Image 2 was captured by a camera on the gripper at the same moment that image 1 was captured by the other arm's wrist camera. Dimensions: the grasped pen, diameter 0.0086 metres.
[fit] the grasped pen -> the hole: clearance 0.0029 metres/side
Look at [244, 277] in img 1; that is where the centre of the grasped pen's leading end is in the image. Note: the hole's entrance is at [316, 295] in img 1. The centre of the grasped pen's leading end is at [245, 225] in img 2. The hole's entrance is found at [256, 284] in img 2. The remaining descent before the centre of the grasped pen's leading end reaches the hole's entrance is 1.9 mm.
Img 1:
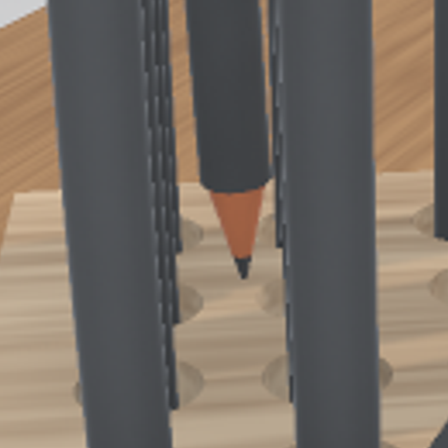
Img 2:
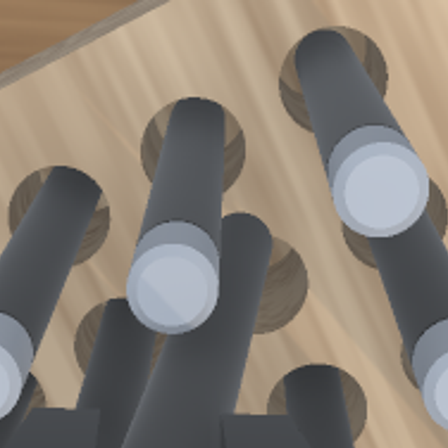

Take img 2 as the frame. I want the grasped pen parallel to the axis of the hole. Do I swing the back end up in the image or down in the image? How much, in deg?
0 degrees

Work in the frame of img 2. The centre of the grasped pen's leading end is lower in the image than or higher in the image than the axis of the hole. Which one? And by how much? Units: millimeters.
higher, 8.7 mm

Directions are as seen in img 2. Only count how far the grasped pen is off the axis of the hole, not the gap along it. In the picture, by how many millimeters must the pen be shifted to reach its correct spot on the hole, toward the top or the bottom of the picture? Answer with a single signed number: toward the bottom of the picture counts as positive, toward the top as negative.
+8.7 mm

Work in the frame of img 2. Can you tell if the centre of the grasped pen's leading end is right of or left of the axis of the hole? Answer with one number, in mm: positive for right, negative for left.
-1.9
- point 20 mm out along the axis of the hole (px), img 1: [311, 138]
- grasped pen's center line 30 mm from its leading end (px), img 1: [225, 42]
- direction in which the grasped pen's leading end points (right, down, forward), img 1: [-0.02, 0.87, 0.50]
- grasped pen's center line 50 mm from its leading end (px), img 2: [218, 311]
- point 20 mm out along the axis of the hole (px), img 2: [258, 319]
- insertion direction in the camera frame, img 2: [0.10, -0.38, 0.92]
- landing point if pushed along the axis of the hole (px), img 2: [245, 223]
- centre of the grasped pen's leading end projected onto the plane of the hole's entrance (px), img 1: [245, 291]
